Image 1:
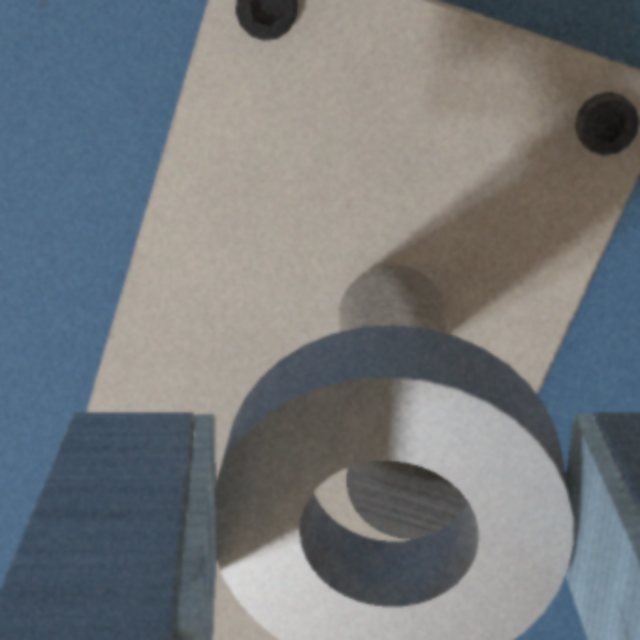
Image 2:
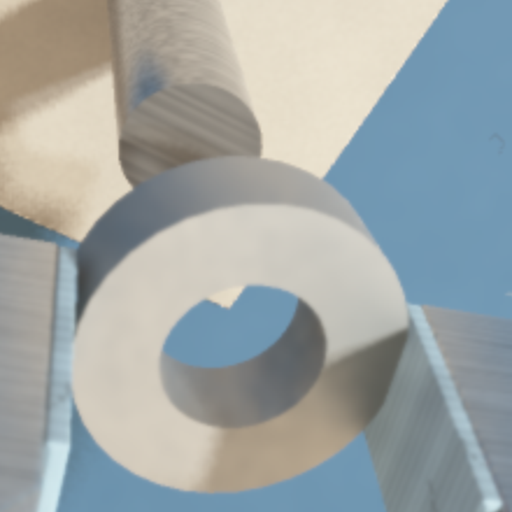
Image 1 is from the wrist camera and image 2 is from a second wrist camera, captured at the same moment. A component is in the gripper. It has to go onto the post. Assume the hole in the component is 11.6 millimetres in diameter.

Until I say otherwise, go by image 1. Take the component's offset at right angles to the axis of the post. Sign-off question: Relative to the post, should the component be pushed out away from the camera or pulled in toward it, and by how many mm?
Out away from the camera, 6.8 mm

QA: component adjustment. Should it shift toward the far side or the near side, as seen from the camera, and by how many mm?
Far side, 6.8 mm

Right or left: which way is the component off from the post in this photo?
It's off to the left.

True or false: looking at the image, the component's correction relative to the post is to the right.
True

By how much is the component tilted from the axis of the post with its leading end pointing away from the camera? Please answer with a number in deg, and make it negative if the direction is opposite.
-3

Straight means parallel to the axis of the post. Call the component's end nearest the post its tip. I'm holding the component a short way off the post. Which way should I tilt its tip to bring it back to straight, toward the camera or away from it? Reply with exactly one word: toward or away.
away

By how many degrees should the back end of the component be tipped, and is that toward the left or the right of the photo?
5°, toward the right.

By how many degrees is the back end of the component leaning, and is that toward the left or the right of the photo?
5°, toward the left.
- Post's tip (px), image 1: (416, 479)
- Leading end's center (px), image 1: (391, 473)
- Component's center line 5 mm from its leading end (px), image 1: (389, 514)
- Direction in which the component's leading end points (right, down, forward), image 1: [0.12, -0.49, 0.87]
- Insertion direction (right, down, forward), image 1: [0.04, -0.42, 0.91]
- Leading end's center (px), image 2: (221, 301)
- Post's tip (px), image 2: (190, 149)
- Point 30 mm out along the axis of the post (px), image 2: (236, 399)
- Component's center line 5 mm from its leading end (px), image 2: (236, 339)
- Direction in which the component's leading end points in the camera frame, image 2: [-0.12, -0.49, 0.87]
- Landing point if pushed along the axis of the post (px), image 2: (207, 224)
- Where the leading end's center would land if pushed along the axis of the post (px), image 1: (384, 406)

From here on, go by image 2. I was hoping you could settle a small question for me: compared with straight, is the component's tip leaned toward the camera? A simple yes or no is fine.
No

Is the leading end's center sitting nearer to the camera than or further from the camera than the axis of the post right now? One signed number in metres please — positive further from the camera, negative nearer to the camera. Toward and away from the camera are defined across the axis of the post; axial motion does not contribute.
+0.0070
